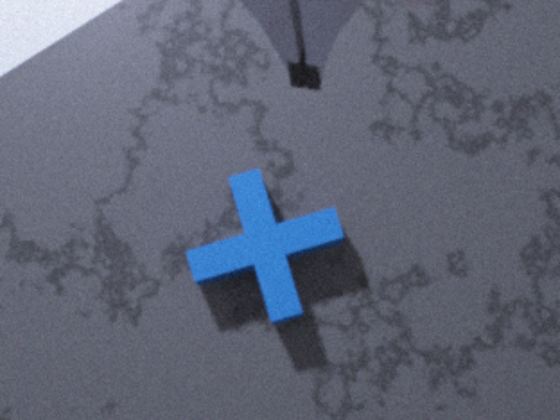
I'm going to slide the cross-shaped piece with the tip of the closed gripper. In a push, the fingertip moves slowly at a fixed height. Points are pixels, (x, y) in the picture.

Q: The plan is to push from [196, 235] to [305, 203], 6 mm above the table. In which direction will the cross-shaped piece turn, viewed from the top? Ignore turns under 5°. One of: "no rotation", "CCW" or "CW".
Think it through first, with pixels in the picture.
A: In the picture, it goes mostly right.
The center of mass is at [266, 247].
The push's line passes above the center of mass.
Pushing right, above the center of mass, turns it clockwise.
Answer: CW
